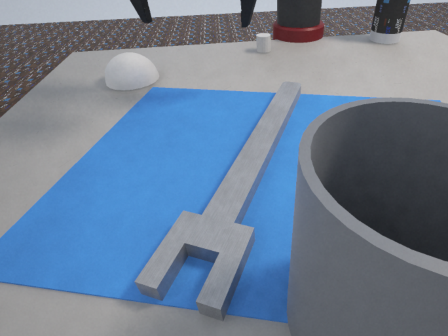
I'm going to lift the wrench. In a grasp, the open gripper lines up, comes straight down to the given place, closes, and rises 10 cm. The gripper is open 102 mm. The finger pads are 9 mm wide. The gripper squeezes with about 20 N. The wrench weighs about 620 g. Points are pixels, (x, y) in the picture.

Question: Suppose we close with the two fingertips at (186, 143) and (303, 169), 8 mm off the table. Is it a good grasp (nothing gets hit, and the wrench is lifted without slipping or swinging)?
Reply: Yes
